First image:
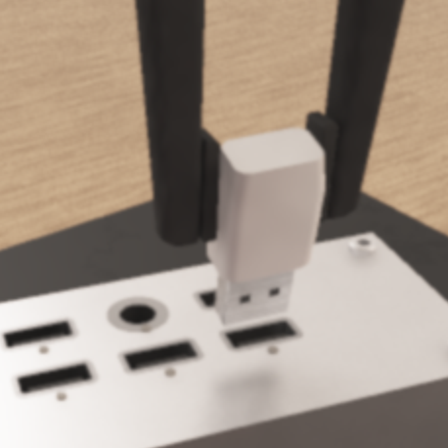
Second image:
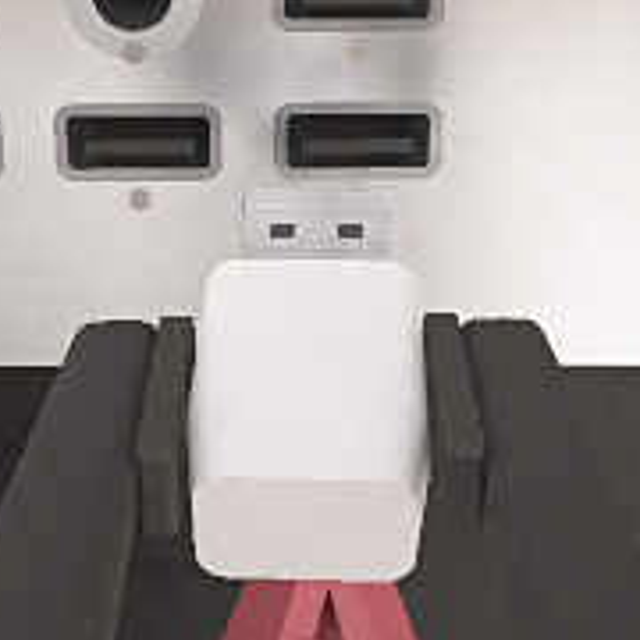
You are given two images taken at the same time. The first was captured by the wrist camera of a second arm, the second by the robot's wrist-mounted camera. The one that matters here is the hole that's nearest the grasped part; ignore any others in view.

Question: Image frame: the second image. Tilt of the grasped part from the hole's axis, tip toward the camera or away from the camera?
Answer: toward
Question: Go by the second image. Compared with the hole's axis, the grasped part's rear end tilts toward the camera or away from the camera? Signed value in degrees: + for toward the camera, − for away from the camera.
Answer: -10
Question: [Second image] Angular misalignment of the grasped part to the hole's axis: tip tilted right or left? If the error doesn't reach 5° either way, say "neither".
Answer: neither
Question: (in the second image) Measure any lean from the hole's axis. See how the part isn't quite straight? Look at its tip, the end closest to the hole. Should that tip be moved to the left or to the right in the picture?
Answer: Left
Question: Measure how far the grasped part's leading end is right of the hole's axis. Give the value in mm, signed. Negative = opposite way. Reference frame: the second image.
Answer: -3.7
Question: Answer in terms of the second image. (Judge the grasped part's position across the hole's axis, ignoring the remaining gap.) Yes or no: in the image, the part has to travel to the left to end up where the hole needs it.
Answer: No
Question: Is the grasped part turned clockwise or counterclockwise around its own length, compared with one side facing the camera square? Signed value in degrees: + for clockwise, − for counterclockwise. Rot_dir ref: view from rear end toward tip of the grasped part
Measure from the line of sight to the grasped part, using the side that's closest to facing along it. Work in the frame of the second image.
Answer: -3
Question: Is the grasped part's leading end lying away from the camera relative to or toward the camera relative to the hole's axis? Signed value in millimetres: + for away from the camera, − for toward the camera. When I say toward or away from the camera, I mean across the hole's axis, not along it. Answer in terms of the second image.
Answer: +2.6
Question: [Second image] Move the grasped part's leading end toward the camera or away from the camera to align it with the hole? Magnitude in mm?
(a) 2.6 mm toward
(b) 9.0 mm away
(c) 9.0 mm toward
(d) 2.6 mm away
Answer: a
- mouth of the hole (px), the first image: [260, 334]
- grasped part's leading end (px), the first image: [251, 311]
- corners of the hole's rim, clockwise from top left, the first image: [223, 333], [286, 320], [298, 335], [234, 349]
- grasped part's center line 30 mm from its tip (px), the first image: [271, 161]
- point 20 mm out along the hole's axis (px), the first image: [269, 236]
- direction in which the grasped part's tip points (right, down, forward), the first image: [0.00, 0.61, 0.79]
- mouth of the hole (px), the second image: [357, 140]
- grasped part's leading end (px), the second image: [318, 210]
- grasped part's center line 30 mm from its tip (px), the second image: [305, 504]
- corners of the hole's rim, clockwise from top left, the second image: [285, 114], [430, 113], [429, 167], [286, 168]
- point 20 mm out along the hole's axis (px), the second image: [368, 251]
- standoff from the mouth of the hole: 7.7 mm
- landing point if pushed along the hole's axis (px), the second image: [317, 170]
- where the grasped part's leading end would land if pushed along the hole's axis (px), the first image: [248, 346]
